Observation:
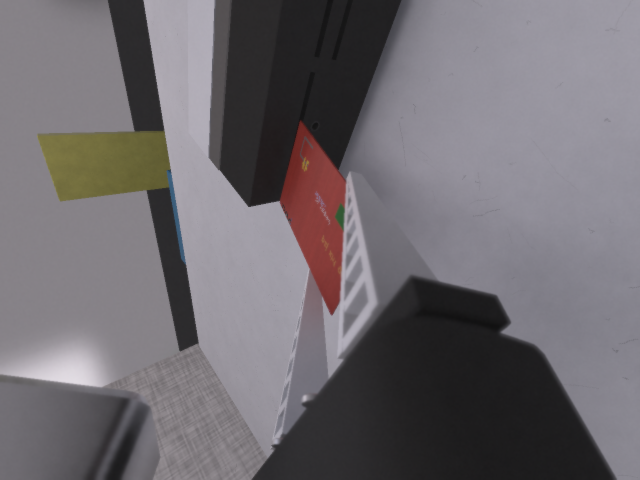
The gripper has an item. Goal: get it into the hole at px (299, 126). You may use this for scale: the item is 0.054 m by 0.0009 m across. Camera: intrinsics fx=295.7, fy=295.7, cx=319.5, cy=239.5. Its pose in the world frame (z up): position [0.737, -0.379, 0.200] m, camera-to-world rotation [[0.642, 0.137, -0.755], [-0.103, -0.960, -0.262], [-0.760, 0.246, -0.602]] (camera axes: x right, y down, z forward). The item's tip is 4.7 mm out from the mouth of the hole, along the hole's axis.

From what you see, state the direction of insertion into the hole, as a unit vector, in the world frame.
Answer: [-0.82, 0.57, 0.00]

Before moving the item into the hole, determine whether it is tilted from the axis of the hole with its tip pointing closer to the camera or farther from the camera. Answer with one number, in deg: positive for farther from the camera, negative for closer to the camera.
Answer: 13

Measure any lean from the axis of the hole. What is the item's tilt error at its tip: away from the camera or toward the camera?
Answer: The tip is off by 13° away from the camera.

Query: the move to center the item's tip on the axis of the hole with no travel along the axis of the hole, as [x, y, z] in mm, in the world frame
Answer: [12.1, 17.6, -4.5]

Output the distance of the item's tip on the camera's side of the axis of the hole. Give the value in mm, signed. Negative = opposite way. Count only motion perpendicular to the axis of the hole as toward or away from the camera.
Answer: -8.9

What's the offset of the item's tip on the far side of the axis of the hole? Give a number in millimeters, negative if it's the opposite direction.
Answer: 8.9

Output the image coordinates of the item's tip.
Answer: [289, 165]

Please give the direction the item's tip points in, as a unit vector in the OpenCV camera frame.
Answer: [-0.36, -0.69, 0.63]

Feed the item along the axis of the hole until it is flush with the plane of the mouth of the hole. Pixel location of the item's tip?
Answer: [285, 161]

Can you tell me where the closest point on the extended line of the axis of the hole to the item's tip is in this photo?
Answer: [304, 130]
